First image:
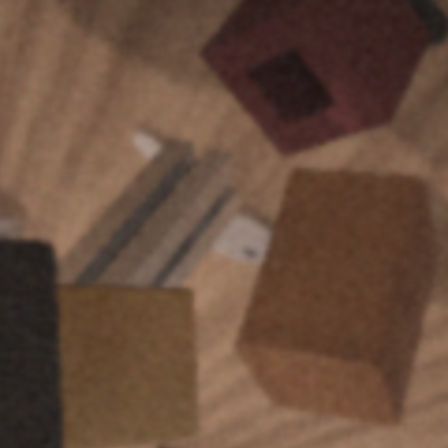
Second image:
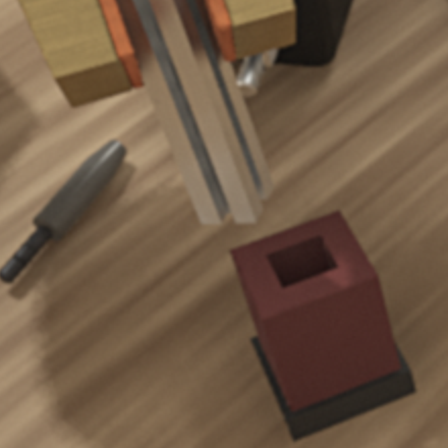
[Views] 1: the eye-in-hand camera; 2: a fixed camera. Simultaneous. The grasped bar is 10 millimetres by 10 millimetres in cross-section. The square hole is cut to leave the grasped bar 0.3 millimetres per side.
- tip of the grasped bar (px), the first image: (206, 172)
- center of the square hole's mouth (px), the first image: (290, 87)
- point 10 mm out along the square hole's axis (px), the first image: (263, 129)
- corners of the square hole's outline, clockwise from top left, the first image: (243, 71), (295, 47), (338, 105), (286, 124)
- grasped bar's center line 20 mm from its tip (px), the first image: (127, 268)
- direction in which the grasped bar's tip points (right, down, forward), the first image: [0.59, -0.72, 0.36]
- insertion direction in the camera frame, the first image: [0.53, -0.76, 0.38]
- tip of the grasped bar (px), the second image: (238, 205)
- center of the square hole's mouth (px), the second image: (302, 261)
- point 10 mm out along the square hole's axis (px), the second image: (289, 218)
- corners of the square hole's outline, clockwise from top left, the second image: (265, 254), (320, 234), (339, 267), (282, 288)
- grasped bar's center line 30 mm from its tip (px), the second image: (180, 53)
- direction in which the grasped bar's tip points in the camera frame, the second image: [0.18, 0.76, 0.62]
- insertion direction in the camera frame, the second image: [0.11, 0.75, 0.66]
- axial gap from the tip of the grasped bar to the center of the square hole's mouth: 16.4 mm
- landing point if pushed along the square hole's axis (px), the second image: (261, 276)
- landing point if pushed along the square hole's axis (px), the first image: (254, 103)
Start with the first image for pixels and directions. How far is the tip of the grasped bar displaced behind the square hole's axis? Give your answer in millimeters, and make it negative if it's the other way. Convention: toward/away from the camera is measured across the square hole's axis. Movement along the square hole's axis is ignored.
+7.1
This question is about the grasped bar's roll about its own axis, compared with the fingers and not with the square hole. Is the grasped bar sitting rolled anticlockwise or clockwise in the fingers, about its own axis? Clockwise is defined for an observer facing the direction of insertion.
clockwise
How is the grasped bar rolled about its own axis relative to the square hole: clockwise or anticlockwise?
clockwise
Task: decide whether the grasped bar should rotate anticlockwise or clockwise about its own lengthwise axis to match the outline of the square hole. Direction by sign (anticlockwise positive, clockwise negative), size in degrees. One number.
+34
